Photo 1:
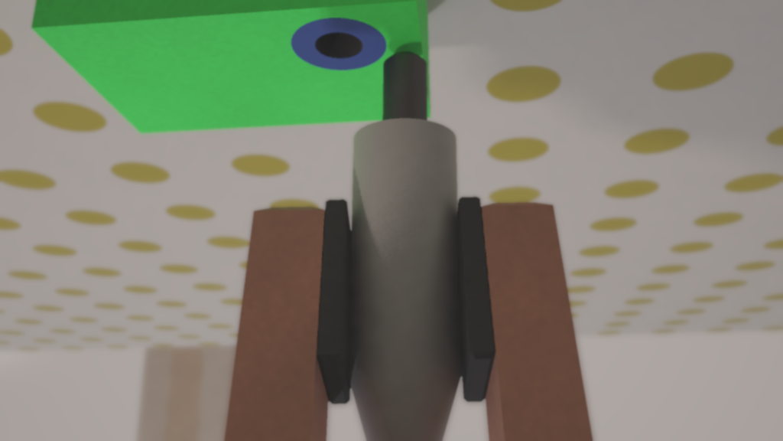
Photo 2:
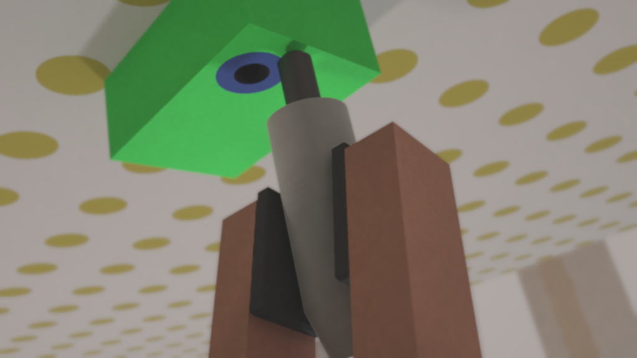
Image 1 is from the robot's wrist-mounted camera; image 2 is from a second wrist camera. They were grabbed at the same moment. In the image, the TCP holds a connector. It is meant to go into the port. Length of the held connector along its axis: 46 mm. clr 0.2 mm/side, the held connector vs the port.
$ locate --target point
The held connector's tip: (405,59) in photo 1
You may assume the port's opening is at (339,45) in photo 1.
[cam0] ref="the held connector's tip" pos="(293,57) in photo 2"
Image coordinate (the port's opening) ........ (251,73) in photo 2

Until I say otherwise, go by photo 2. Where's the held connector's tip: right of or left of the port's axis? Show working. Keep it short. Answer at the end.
Tip at (293,57), port at (251,73)
Gap along the axis ≈ 1.4 mm
Pushed straight in, it lands at (291,49)
Its miss has a component of 43.8 px right
Scale that way ≈ 6.22 px/mm
Offset = 43.8 / 6.22 = 7.0 mm
Answer: Right

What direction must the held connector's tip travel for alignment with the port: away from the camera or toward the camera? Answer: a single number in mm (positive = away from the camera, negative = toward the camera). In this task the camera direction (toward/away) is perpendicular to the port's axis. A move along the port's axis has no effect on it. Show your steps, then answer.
Photo 2: tip at (293,57), port at (251,73)
Photo 1: tip at (405,59), port at (339,45)
Let g be the gap along the axis, d the offset away from photo 2's camera, and s the offset to the right in photo 2
s ≈ 7.0 mm
In photo 2 it looks -1.4 mm out along the axis: 0.83 g + 0.55 d - 0.02 s = -1.4
In photo 1 it looks 8.3 mm across the axis (right is positive): -0.56 d + 0.83 s = 8.3
Solving: g = 1.4 mm, d = -4.4 mm
Answer: +4.4

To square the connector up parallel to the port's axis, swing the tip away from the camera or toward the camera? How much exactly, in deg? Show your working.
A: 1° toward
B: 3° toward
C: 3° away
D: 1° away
If it were straight, the connector would be seen about 56° from end-on
It's seen about 57° from end-on
Its tail end leans 57 - 56 = 1° away from the camera, so its tip points toward the camera
Answer: D

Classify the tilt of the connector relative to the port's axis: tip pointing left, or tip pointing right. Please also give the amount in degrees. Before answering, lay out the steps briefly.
Tip at (293,57)
30 mm back along its center line: (335,238)
If it were straight, that would be at (334,237)
The difference has a component of 0.8 px right
At about 7.23 px/mm, that's 0.8 / 7.23 = 0.1 mm
Its tail end leans asin(0.1 / 30) = 0° that way
Answer: 0°

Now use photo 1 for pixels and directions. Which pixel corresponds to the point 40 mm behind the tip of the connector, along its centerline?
(404,386)

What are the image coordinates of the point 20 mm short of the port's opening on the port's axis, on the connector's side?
(336,196)

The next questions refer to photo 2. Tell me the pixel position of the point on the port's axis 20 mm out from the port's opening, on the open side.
(273,184)

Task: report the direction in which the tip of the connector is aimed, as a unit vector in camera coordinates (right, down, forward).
[-0.21, -0.92, 0.34]

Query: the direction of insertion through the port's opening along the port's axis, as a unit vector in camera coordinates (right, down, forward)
[-0.20, -0.91, 0.37]

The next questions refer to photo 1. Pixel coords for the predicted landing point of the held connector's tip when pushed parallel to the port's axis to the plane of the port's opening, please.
(404,49)

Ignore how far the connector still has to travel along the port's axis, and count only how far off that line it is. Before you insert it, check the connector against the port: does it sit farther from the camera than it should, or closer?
Farther
